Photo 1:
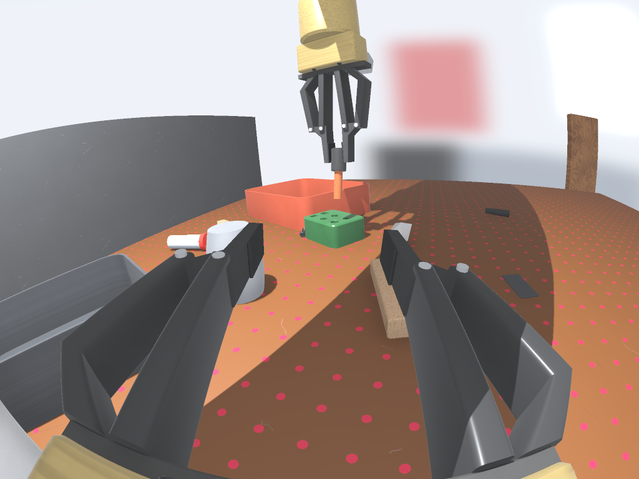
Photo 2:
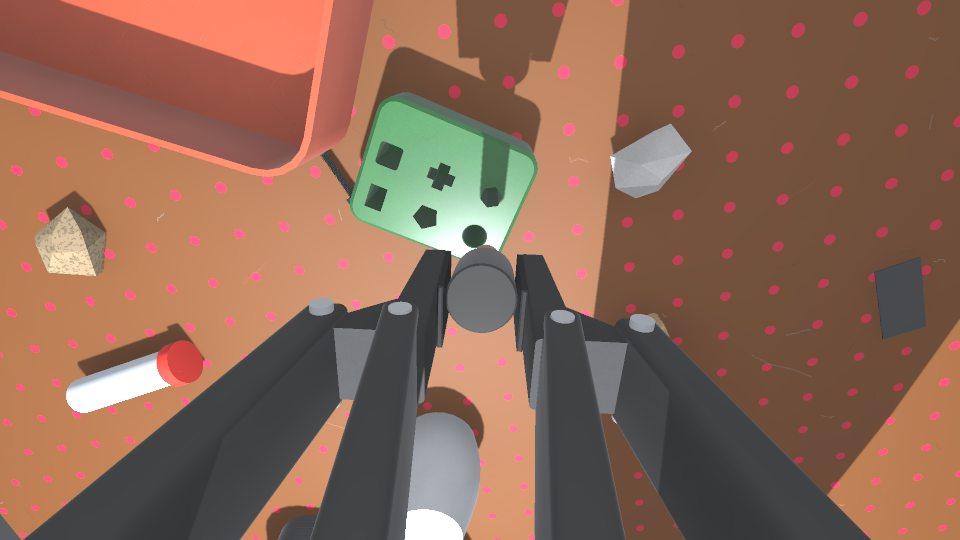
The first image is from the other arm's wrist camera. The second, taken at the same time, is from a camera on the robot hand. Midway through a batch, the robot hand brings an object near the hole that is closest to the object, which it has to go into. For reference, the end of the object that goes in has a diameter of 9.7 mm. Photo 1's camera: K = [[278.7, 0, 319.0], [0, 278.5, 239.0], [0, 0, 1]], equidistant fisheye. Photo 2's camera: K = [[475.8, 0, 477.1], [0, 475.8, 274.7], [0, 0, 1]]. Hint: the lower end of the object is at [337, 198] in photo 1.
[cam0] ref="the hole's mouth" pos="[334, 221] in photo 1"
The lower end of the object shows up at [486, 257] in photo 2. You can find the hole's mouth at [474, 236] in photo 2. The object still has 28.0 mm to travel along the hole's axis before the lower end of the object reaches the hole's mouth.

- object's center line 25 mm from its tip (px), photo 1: [338, 177]
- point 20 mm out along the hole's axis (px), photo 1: [333, 205]
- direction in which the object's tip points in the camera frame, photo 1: [-0.03, 0.99, 0.15]
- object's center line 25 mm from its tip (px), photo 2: [484, 271]
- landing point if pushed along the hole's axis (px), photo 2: [487, 232]
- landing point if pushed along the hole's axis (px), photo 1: [339, 221]

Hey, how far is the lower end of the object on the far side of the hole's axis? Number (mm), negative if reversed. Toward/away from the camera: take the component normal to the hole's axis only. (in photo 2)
-2.1

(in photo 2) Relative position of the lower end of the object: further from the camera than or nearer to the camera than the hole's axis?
nearer

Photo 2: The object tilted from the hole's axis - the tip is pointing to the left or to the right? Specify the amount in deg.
right, 1°

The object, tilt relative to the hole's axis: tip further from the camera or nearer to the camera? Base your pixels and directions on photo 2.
further

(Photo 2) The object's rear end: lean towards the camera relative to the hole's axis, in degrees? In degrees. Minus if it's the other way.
12

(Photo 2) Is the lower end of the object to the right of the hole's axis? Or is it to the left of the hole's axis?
right

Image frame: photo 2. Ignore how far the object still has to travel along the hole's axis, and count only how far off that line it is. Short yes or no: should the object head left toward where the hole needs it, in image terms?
Yes

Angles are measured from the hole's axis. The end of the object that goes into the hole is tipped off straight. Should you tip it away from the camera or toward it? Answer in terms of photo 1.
away

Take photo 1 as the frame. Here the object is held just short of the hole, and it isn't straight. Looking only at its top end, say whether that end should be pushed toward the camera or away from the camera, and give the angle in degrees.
Toward the camera, 11°
